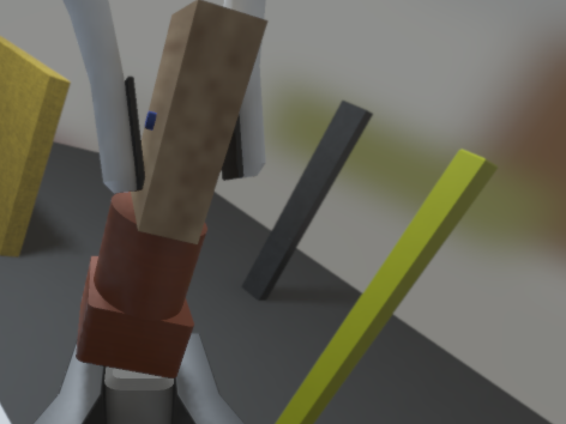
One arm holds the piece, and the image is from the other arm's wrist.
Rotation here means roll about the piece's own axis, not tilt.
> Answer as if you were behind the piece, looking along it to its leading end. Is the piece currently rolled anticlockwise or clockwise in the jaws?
Clockwise
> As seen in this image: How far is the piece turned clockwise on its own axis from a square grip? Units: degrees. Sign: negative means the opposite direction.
12
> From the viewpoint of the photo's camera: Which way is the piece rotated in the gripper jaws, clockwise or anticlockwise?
Clockwise
